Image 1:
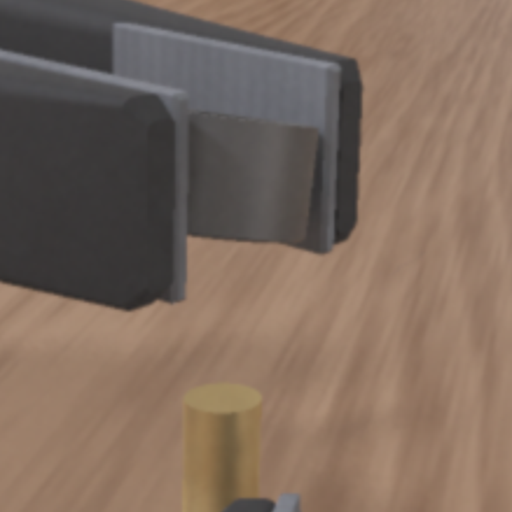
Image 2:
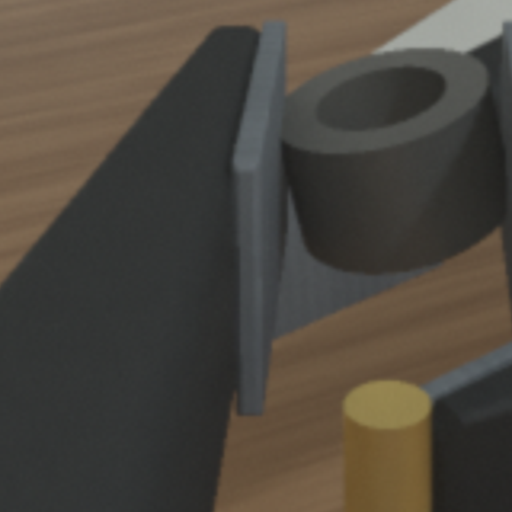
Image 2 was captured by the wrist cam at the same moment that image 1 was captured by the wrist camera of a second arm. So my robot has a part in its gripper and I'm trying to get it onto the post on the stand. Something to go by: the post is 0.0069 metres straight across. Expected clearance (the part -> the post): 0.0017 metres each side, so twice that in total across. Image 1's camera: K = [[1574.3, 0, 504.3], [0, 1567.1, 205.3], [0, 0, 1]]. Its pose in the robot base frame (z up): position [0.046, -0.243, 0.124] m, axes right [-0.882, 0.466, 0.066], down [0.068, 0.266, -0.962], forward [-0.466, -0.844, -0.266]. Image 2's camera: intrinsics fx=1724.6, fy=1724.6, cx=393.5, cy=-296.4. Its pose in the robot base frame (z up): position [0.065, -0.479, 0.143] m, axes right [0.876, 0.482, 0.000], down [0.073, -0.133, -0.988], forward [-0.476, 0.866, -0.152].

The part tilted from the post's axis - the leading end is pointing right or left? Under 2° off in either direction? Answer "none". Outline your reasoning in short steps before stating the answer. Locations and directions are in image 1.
Leading end at [208, 229]
10 mm back along its center line: [222, 114]
If it were straight, that would be at [210, 116]
The difference has a component of 11.9 px right
At about 11.93 px/mm, that's 11.9 / 11.93 = 1.0 mm
Its top leans asin(1.0 / 10) = 6° that way, so its leading end points left
So: Left
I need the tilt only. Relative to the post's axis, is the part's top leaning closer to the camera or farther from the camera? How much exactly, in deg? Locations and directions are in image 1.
11° farther
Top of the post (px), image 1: [223, 397]
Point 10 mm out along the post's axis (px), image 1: [225, 292]
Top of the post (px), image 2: [387, 404]
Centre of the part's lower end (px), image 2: [408, 215]
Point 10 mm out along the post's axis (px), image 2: [387, 285]
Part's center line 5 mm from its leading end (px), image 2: [394, 156]
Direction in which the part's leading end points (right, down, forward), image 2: [0.21, 0.95, 0.21]
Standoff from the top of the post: 16.0 mm
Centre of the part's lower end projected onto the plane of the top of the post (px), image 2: [408, 408]
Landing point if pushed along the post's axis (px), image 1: [205, 401]
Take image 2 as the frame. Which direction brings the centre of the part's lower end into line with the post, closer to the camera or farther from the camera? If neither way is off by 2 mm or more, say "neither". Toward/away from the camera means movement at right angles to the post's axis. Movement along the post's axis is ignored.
neither
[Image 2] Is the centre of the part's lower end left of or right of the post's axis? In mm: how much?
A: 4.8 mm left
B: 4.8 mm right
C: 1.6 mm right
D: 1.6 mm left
C
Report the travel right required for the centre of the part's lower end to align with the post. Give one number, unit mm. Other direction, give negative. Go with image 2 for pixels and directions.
-1.6
